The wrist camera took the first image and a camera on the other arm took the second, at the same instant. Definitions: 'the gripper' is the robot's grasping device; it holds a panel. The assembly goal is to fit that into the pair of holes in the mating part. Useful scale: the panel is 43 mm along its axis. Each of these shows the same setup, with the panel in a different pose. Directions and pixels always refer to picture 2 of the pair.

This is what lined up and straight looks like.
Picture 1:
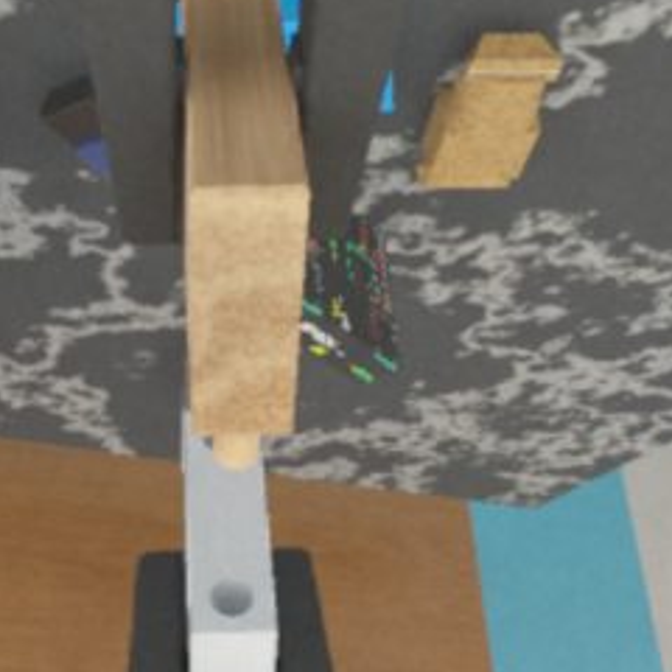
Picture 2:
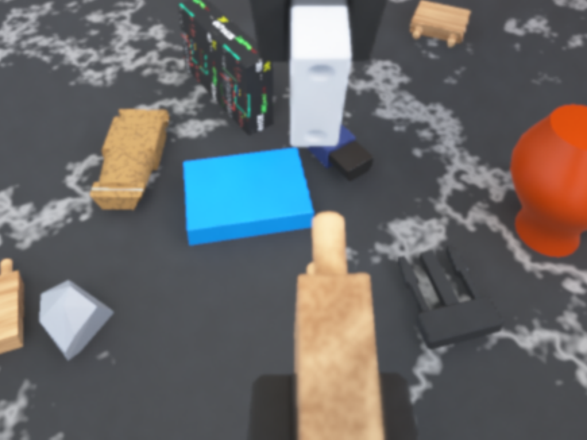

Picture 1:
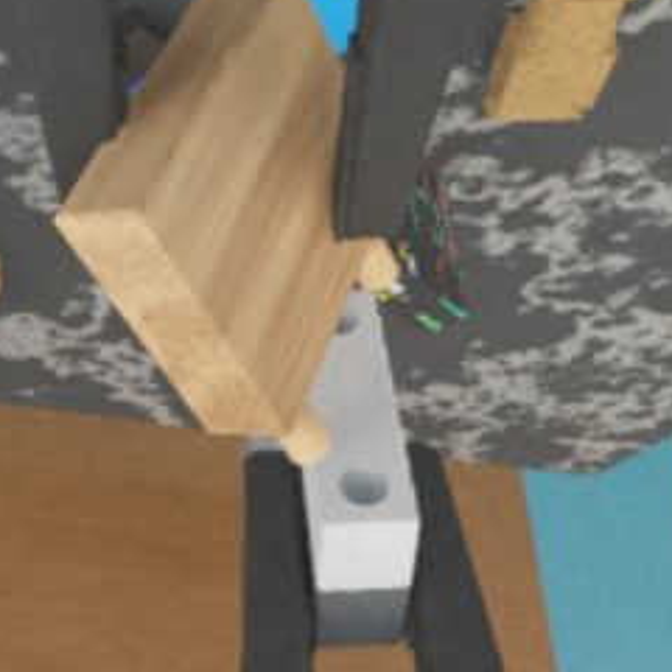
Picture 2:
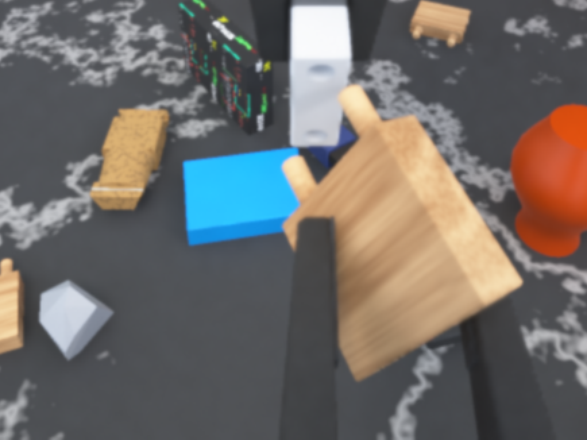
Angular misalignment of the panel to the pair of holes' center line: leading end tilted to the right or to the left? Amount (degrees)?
25° left
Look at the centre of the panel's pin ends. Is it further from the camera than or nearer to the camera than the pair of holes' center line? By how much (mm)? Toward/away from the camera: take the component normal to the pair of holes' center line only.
2.7 mm further
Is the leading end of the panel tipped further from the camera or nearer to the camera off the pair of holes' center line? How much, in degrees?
5° nearer
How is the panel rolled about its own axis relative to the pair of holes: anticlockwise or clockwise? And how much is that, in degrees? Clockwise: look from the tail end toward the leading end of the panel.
27° clockwise

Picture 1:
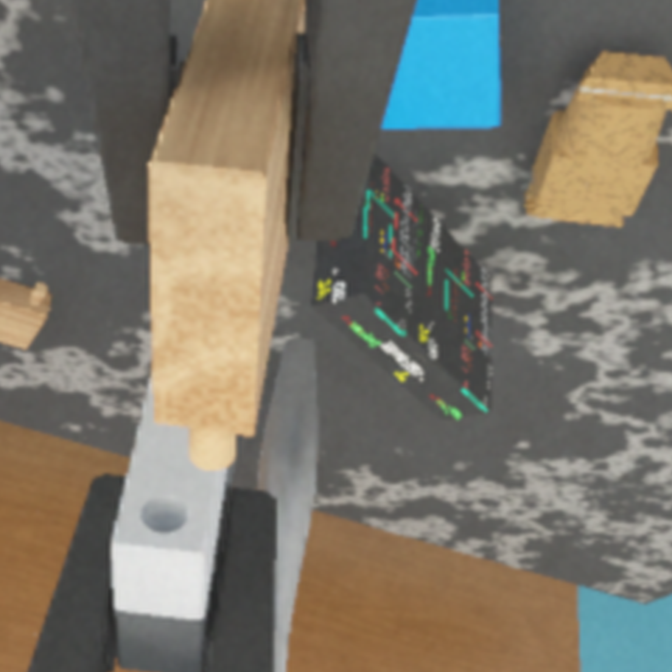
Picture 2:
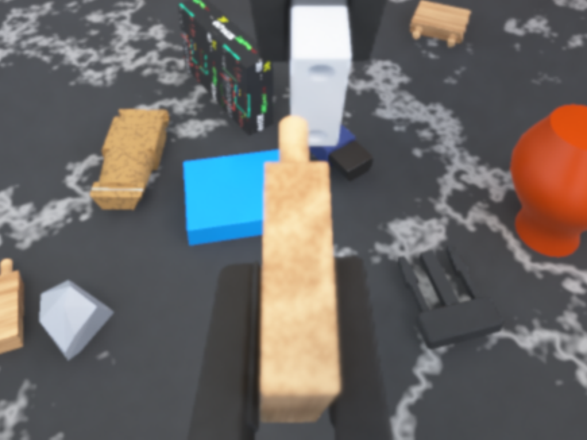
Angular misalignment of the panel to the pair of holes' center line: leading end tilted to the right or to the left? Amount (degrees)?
0°
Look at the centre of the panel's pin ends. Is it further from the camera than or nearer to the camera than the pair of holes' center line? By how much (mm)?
0.1 mm further
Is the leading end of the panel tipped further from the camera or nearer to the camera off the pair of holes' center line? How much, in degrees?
0°
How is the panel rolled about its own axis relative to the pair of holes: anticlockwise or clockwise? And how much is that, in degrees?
2° clockwise

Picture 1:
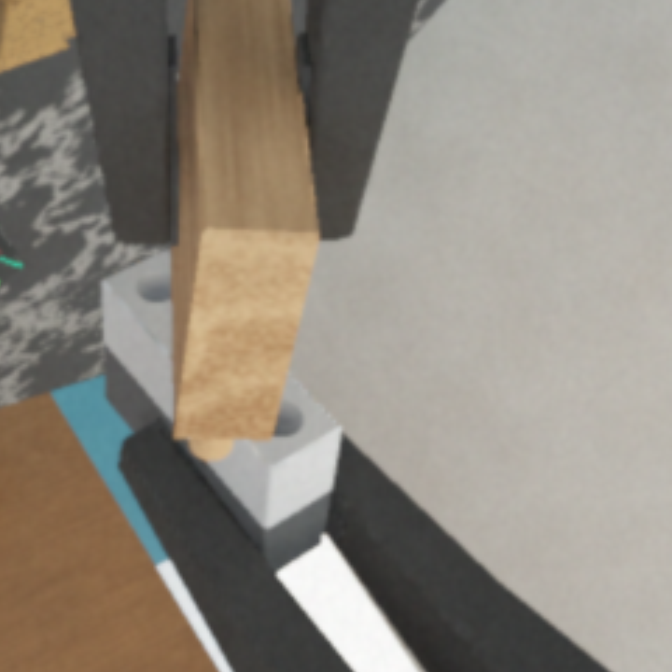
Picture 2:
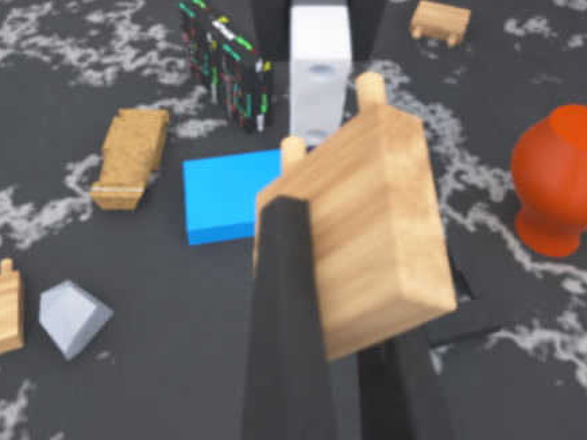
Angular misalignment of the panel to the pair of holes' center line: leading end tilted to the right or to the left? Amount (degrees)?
0°
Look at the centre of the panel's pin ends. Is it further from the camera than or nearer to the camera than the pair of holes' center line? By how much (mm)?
0.9 mm nearer
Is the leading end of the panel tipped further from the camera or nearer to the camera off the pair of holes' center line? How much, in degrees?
6° further
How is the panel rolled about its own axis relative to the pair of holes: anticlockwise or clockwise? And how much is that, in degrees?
34° clockwise
